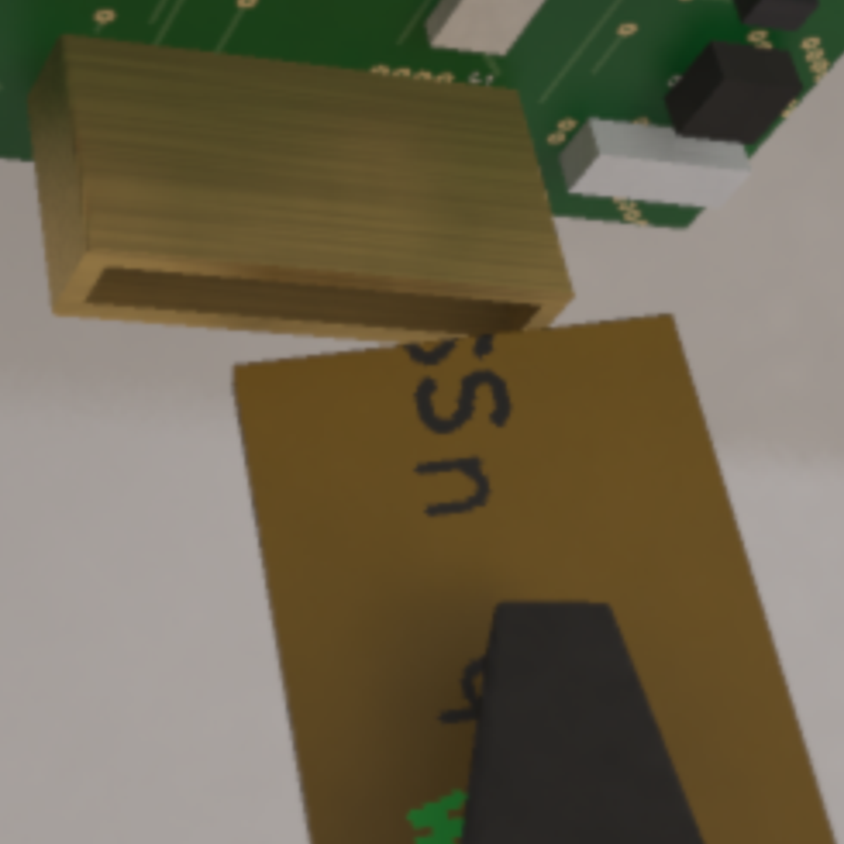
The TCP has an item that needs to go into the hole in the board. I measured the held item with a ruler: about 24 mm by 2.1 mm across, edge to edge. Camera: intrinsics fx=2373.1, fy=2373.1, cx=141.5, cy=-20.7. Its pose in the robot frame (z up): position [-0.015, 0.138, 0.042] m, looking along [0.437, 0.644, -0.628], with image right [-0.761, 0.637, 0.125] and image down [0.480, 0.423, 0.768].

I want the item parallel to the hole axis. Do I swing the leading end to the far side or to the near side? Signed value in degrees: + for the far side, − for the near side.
0
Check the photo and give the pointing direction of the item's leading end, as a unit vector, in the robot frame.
[0.00, 0.00, -1.00]
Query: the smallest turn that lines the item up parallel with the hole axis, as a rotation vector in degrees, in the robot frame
[0, 0, 0]
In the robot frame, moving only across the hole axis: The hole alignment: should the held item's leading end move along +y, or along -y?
-y
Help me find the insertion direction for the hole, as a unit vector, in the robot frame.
[0.00, 0.00, -1.00]
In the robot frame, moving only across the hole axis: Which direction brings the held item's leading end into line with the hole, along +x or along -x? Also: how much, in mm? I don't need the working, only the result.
3.5 mm +x
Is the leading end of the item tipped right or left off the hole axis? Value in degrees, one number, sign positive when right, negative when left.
0
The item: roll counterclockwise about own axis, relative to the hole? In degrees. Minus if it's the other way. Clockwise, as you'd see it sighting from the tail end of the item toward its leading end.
21
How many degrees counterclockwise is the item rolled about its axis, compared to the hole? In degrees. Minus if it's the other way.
21
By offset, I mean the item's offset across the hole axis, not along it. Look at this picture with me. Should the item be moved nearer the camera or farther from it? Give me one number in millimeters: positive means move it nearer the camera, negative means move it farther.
+4.3 mm
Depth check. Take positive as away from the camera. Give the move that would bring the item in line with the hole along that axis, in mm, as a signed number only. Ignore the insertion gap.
-4.3
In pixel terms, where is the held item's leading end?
(451, 346)
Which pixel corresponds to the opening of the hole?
(318, 304)
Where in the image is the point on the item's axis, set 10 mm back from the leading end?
(491, 515)
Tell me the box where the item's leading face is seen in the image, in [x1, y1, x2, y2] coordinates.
[231, 310, 671, 382]
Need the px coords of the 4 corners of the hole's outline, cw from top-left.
(105, 266), (543, 305), (514, 338), (83, 303)
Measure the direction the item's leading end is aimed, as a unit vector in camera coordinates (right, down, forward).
[-0.12, -0.77, 0.63]
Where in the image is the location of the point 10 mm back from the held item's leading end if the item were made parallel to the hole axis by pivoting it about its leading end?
(491, 515)
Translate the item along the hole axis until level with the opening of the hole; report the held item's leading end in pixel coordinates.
(445, 319)
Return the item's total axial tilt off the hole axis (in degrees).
0
